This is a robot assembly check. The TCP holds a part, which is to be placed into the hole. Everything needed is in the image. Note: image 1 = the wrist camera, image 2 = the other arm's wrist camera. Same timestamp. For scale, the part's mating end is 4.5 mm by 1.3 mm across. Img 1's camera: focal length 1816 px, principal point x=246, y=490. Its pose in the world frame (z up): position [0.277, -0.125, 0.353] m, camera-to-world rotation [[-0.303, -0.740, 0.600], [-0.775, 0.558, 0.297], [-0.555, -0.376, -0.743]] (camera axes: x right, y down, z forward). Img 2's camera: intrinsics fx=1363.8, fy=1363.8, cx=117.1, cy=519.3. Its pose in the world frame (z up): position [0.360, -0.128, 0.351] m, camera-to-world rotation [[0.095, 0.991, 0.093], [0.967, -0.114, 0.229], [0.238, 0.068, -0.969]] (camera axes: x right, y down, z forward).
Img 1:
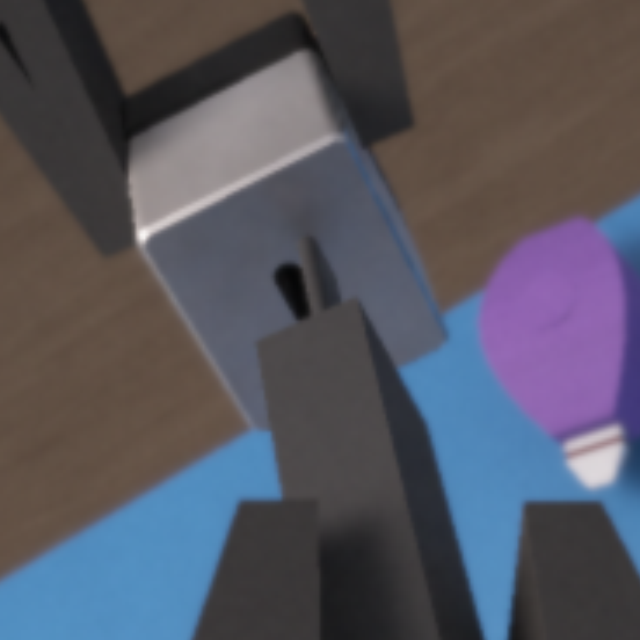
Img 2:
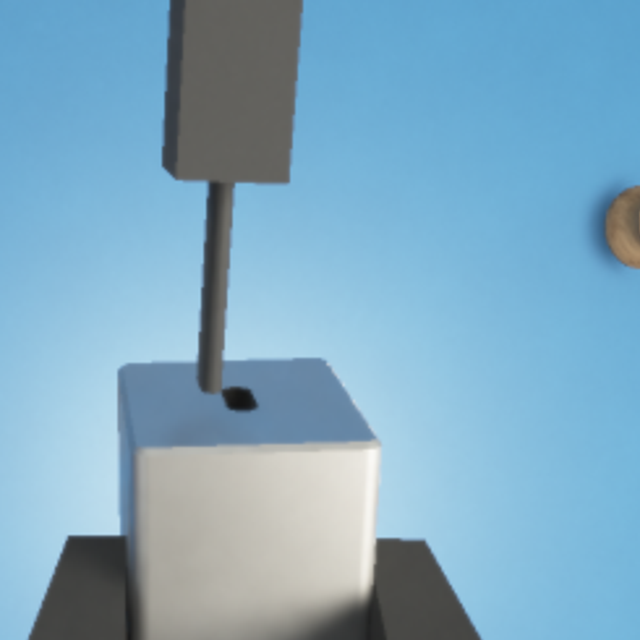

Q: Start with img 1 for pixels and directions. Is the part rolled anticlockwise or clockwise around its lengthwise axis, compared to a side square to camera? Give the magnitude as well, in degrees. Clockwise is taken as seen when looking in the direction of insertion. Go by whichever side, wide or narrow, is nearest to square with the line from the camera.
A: anticlockwise, 14°
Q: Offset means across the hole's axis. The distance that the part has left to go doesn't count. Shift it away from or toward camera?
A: Away
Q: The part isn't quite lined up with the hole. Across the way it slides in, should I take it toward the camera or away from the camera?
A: away
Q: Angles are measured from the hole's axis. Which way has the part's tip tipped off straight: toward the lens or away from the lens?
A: Toward the lens, by 5°.
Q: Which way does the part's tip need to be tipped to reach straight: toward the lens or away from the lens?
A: Away from the lens, by 5°.
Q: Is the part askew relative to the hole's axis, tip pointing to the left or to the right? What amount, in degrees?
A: right, 2°
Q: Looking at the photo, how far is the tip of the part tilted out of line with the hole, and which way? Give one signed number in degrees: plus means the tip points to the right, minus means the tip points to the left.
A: 2°
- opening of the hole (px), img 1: x=298, y=293
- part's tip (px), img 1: x=316, y=259
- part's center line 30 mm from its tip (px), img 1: x=384, y=568
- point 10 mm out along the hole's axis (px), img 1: x=319, y=370
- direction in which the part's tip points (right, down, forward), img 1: [-0.10, -0.66, 0.74]
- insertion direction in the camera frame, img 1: [-0.11, -0.58, 0.80]
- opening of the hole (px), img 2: x=239, y=398
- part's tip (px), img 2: x=208, y=386
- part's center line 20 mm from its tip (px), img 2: x=228, y=66
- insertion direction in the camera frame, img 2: [0.01, 0.92, 0.39]
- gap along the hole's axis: 2 mm
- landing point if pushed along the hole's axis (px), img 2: x=208, y=413
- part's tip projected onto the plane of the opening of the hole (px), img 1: x=312, y=246
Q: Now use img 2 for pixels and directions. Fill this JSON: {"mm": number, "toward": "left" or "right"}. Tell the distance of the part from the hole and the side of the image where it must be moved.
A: {"mm": 2, "toward": "right"}
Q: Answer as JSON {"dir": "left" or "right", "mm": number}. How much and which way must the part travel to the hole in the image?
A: {"dir": "right", "mm": 2}
